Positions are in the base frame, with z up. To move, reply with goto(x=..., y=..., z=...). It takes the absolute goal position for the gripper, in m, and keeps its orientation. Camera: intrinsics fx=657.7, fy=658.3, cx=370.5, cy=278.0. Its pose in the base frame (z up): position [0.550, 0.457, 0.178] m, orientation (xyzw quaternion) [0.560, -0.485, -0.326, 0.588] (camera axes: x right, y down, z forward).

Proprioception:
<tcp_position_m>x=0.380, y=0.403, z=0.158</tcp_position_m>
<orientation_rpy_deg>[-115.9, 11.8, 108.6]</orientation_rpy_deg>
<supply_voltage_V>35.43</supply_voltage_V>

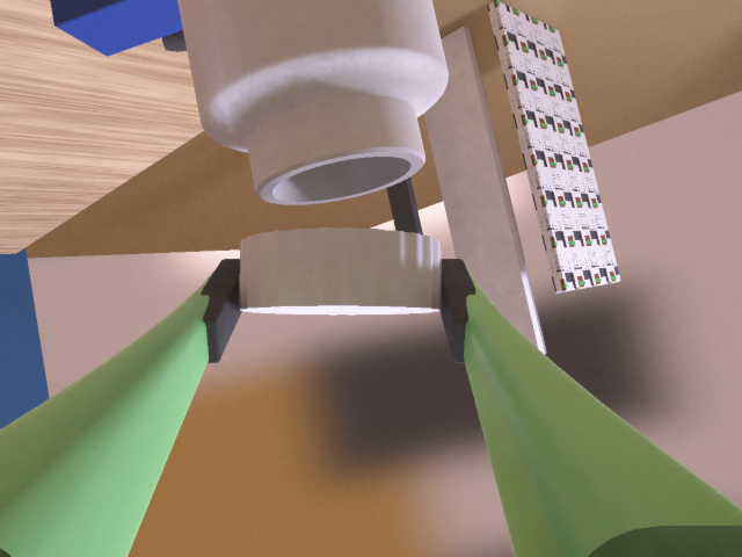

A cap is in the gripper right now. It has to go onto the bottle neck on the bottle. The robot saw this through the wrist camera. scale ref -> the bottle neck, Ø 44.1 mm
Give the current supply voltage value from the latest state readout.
35.43 V
